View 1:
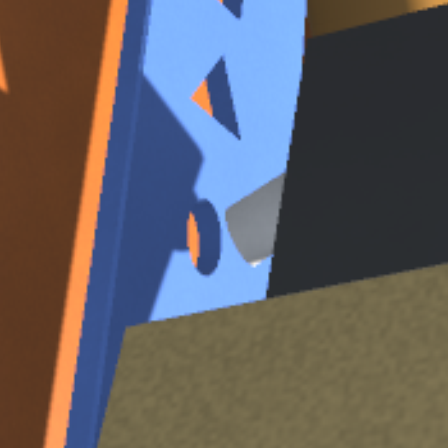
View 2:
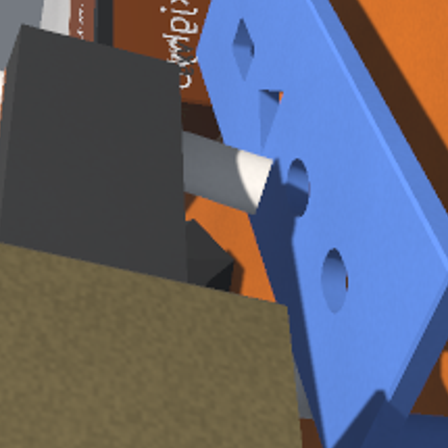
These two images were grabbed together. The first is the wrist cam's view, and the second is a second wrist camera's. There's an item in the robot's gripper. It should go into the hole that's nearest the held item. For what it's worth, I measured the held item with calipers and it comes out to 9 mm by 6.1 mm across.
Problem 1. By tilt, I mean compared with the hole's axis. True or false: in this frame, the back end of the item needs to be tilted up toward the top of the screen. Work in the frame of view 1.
False

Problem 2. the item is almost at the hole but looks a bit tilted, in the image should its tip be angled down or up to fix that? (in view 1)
its tip should be angled up.
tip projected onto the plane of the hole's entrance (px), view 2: [299, 191]

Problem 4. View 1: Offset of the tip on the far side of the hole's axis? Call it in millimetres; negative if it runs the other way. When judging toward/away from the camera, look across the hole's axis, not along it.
-0.5
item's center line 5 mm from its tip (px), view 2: [227, 175]
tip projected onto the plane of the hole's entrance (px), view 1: [204, 244]

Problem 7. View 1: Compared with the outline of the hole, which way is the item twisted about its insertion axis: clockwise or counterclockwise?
It's twisted clockwise.

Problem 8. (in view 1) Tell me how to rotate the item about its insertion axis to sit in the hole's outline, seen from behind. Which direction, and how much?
Counterclockwise, 13.9 degrees
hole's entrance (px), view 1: [205, 236]
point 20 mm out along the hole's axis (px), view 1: [358, 202]
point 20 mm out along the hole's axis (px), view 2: [153, 169]

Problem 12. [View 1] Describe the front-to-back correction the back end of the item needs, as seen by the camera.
Leaning toward the camera

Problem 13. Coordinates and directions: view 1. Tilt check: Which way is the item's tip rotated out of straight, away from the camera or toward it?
The tip is rotated 11.1° toward the camera.
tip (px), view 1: [241, 235]
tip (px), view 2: [263, 187]
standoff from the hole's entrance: 5.0 mm
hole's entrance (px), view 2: [297, 187]

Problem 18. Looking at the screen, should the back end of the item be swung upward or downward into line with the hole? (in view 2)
downward

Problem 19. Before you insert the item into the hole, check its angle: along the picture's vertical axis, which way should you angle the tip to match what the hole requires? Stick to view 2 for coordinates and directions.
Up
